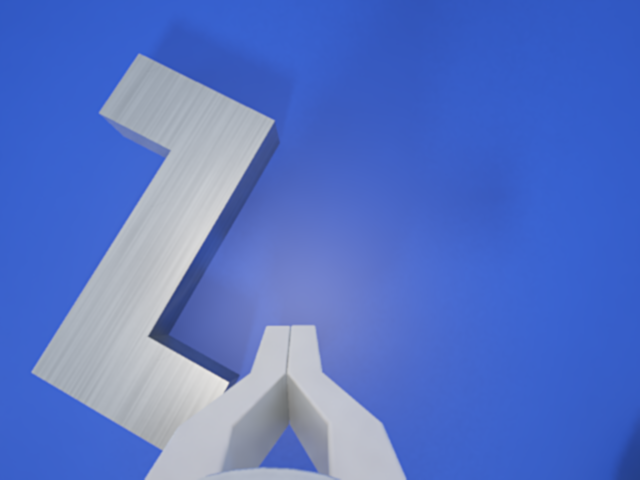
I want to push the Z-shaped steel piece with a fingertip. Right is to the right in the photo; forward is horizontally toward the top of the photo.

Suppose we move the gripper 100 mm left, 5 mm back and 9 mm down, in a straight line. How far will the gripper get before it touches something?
About 9 mm
